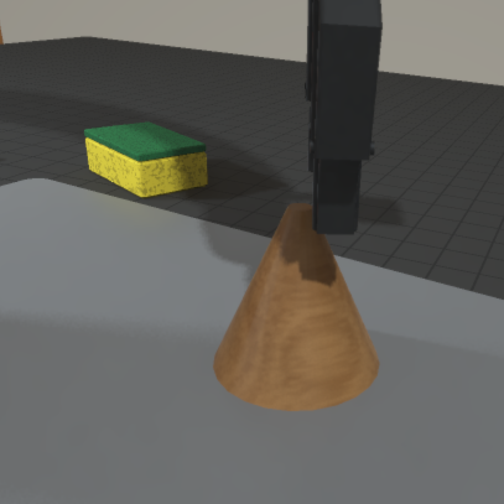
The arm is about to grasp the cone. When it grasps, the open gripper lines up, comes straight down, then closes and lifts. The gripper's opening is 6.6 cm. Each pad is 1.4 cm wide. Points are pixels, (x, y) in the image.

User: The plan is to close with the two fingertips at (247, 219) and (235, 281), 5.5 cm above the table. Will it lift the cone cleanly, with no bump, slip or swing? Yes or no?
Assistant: No
